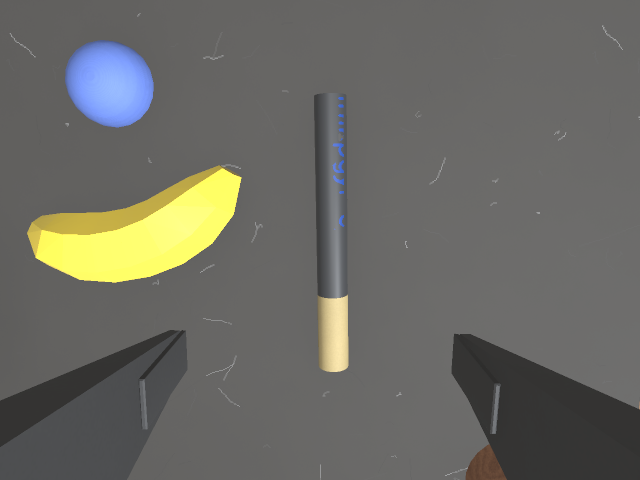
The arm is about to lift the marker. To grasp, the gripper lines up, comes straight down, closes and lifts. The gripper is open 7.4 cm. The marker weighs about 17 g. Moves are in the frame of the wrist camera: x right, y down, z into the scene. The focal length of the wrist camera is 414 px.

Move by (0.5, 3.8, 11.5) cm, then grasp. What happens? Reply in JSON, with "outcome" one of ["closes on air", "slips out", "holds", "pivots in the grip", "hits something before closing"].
{"outcome": "holds"}

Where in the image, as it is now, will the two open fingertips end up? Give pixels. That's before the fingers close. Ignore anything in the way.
(261, 362) and (394, 364)
